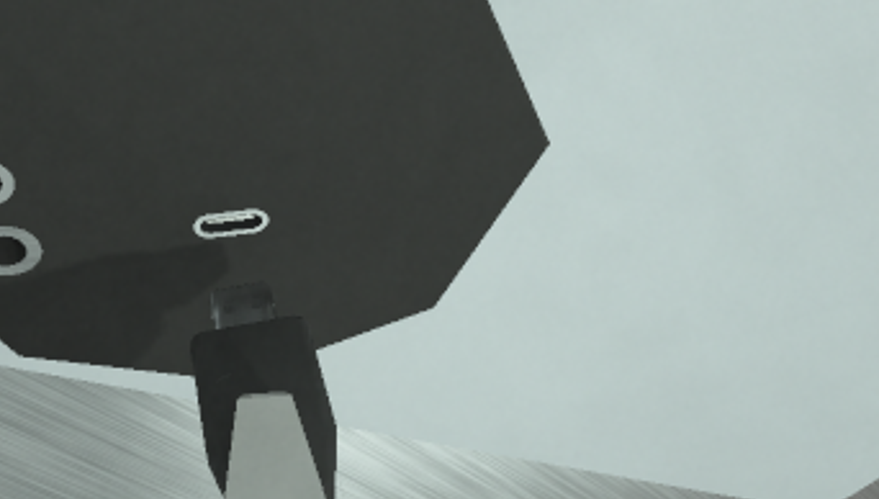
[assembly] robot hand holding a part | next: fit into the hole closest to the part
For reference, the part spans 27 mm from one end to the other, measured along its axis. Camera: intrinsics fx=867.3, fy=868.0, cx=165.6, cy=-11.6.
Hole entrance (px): (230, 223)
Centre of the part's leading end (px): (238, 290)
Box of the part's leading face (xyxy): [208, 280, 269, 299]
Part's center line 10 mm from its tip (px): (253, 360)
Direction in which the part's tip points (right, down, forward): [-0.12, -0.61, 0.79]
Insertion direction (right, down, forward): [-0.05, -0.56, 0.83]
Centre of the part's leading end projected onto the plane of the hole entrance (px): (230, 228)
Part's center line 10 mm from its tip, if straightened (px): (248, 358)

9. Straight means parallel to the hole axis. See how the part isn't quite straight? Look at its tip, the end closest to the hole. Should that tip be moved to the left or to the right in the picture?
Right

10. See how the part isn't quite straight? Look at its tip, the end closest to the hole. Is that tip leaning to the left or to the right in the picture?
Left

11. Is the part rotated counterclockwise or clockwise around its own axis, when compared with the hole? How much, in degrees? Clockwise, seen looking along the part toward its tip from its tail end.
0 deg
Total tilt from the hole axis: 5 deg
